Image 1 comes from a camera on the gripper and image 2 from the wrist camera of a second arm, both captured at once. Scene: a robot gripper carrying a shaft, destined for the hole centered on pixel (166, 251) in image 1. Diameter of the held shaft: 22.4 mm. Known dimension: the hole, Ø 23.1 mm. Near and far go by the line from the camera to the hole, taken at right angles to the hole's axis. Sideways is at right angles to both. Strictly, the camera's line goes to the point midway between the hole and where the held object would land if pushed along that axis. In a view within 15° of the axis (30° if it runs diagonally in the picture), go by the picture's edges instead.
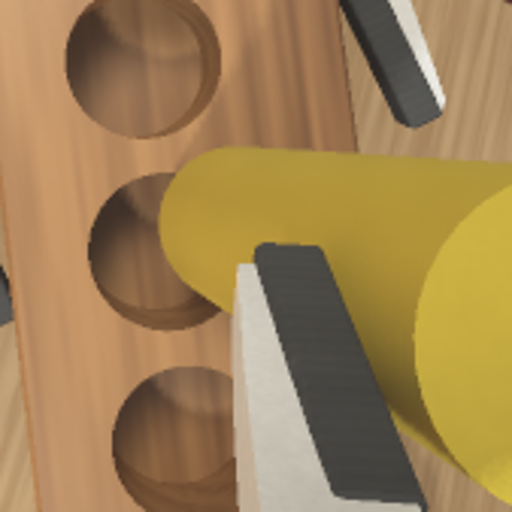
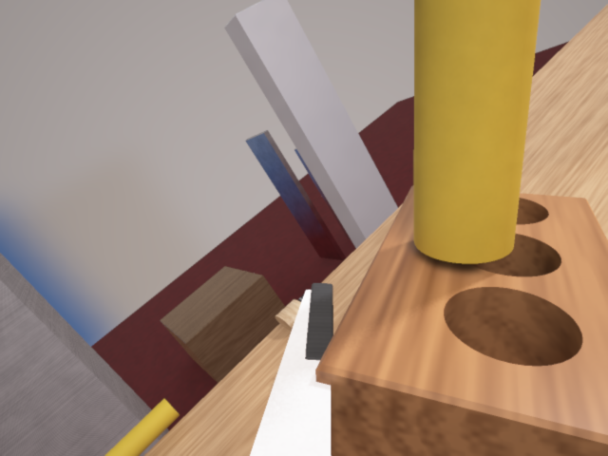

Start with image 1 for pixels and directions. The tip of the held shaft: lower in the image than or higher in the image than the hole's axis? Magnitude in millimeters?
Higher, 4.3 mm

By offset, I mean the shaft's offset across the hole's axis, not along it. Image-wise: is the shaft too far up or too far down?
Too far up

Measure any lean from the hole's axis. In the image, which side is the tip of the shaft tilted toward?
Left

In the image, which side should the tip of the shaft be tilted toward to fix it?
Right
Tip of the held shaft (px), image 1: (236, 224)
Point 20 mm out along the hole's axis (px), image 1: (181, 266)
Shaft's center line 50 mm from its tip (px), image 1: (334, 257)
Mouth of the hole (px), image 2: (506, 251)
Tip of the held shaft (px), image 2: (462, 241)
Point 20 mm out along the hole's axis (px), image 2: (520, 171)
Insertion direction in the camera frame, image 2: [0.05, 0.90, 0.43]
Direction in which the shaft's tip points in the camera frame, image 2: [0.10, 0.91, 0.41]
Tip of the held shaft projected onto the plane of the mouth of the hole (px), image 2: (460, 251)
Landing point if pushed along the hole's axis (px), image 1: (233, 222)

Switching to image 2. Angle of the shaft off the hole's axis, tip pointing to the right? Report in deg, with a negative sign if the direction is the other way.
3

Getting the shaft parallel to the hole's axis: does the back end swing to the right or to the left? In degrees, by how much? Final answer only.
Right, 3°
